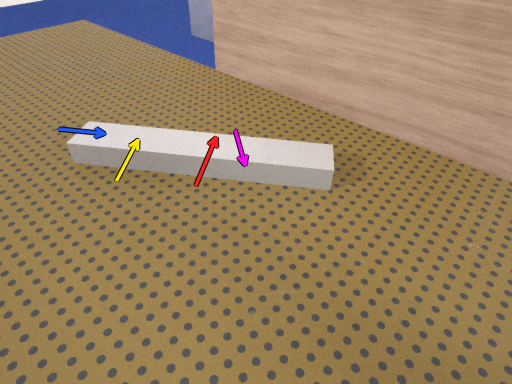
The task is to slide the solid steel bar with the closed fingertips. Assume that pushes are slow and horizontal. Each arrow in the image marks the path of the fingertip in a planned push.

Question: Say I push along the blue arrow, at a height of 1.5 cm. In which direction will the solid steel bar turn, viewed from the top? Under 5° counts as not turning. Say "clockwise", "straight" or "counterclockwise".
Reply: straight
